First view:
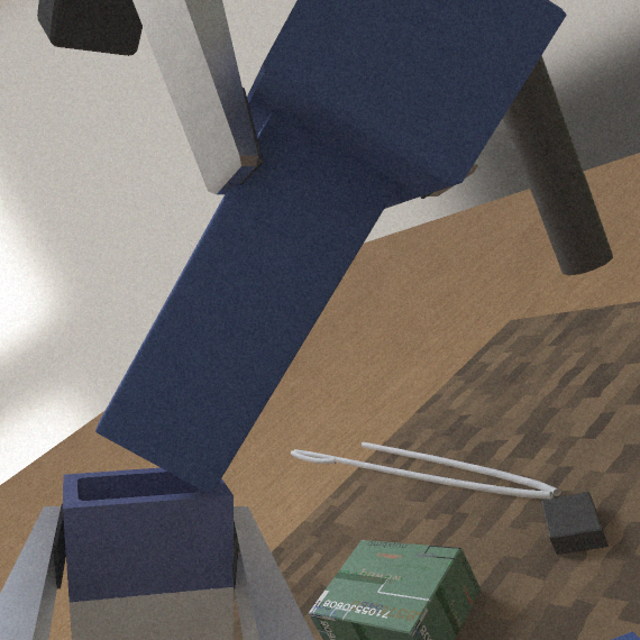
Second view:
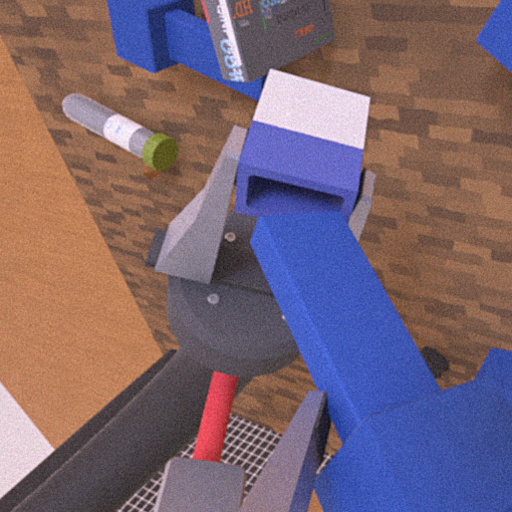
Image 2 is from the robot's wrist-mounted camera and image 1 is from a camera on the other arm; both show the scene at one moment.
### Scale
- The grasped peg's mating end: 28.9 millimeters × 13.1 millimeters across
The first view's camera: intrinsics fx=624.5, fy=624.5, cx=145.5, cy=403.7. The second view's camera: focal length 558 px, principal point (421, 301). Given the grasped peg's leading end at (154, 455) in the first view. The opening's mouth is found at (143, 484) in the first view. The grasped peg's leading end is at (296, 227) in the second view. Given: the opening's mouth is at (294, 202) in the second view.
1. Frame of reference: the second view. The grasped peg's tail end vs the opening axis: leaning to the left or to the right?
Right
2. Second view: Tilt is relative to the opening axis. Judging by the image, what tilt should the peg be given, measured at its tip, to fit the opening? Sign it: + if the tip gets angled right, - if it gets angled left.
31°
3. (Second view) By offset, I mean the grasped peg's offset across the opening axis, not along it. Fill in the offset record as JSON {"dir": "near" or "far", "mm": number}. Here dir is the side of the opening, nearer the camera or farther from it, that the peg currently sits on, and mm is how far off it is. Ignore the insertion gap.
{"dir": "far", "mm": 3.1}
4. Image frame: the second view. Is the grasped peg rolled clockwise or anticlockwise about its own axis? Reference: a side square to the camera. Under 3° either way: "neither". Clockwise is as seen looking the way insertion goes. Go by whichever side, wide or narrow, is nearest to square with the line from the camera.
Clockwise
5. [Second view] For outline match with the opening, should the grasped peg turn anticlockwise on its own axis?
Yes
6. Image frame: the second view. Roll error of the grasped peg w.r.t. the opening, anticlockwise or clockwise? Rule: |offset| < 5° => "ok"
Clockwise
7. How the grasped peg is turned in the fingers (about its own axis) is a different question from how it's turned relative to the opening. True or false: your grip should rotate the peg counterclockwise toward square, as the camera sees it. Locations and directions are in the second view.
True
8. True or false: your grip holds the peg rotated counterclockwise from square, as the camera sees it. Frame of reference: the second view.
False
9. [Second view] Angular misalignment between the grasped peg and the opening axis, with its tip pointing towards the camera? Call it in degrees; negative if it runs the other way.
1
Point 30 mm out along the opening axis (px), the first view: (139, 356)
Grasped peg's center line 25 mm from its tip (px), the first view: (210, 359)
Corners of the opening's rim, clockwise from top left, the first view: (77, 478), (201, 469), (215, 490), (78, 501)
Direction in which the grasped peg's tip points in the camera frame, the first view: [-0.49, 0.86, 0.17]
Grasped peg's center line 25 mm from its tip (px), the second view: (328, 288)
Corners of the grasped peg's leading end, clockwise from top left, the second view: (259, 215), (342, 210), (329, 237), (249, 244)
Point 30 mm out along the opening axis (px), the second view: (278, 271)
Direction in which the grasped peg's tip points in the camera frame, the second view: [-0.47, -0.79, 0.39]
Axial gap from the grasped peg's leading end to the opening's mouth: 7.8 mm
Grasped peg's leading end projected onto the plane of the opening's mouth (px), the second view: (300, 210)
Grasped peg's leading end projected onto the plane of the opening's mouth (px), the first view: (155, 488)
